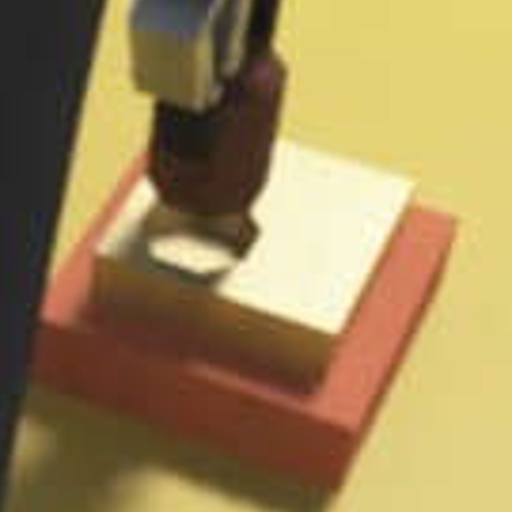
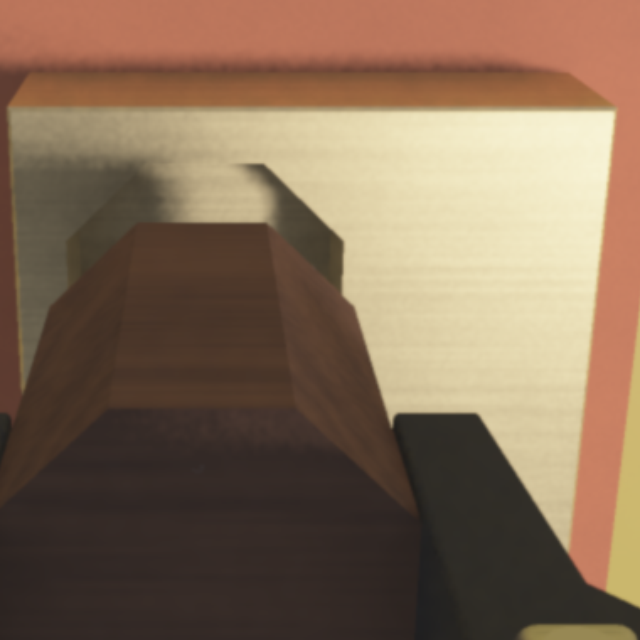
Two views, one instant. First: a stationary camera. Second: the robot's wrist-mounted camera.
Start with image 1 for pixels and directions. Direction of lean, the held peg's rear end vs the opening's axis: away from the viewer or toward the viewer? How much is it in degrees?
0 degrees
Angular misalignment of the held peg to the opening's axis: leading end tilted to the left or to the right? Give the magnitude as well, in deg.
0 degrees
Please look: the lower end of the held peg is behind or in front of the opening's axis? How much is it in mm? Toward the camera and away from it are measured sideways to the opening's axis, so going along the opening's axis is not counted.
0 mm
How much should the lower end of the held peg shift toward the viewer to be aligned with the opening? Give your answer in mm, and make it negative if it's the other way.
0
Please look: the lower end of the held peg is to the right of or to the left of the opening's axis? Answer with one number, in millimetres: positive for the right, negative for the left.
0
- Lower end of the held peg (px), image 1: [206, 179]
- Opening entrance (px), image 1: [200, 228]
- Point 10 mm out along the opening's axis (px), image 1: [204, 200]
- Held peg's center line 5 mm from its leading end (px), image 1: [208, 165]
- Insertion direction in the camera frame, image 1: [0.02, 0.68, 0.73]
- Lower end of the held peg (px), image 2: [202, 363]
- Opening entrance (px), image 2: [205, 294]
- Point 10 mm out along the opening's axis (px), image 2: [205, 331]
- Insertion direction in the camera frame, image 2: [0.00, -0.29, 0.96]
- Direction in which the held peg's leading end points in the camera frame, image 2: [0.00, -0.29, 0.96]
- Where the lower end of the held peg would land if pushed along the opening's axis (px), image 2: [202, 294]
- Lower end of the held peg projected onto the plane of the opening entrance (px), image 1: [199, 228]
